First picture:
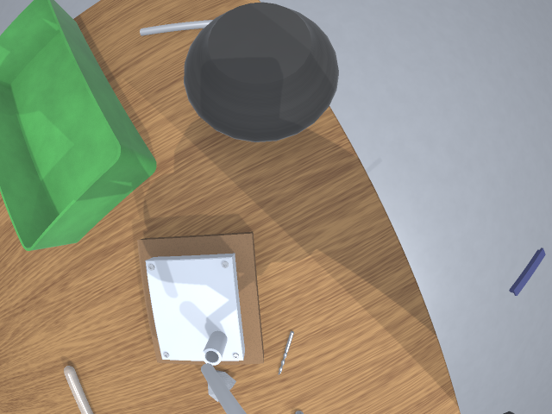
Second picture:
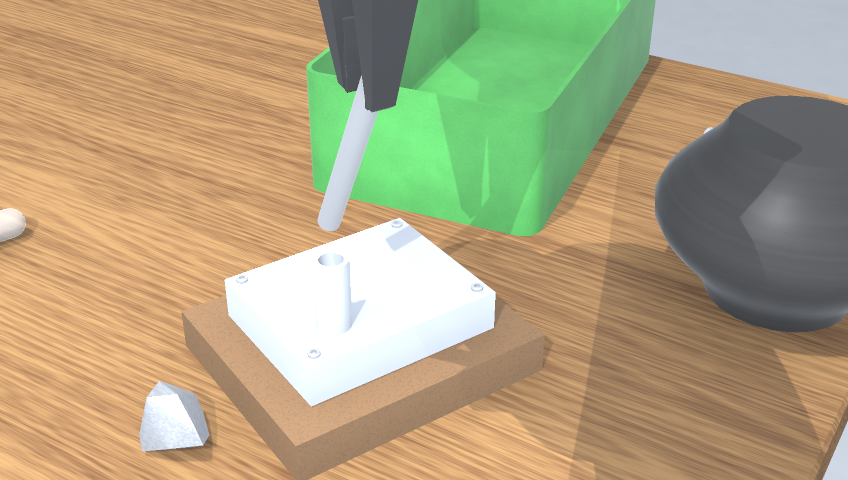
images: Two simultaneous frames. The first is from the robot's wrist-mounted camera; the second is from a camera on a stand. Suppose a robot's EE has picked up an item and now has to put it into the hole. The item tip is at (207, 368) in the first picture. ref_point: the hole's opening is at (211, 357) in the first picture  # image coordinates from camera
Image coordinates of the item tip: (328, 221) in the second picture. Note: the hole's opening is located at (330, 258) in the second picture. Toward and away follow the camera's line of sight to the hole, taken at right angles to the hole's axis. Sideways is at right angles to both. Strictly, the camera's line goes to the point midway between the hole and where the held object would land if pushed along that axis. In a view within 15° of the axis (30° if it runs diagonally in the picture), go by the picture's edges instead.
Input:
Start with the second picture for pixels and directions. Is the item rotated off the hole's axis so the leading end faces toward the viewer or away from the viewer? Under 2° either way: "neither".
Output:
Away
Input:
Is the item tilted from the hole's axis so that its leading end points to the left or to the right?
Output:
Left
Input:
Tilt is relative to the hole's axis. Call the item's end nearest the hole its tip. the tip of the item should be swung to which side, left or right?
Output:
right
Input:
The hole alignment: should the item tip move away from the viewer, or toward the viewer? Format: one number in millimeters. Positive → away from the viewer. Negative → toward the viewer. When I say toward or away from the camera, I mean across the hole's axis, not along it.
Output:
0.0
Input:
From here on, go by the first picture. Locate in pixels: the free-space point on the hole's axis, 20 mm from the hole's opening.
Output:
(206, 371)
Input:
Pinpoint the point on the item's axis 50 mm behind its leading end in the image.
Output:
(235, 412)
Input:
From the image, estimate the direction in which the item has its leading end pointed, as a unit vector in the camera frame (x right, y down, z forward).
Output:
[-0.48, 0.02, 0.87]
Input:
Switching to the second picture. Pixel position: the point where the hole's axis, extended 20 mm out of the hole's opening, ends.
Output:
(328, 213)
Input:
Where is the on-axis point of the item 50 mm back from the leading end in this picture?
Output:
(355, 139)
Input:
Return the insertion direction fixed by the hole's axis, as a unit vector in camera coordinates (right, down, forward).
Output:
[0.00, 0.84, 0.54]
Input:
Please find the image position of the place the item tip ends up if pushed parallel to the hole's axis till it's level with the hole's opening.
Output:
(330, 258)
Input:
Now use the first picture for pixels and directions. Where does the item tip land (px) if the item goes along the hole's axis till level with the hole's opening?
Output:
(211, 357)
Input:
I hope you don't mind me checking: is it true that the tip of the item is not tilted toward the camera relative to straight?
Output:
Yes
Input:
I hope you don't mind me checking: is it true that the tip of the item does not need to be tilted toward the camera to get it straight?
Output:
No
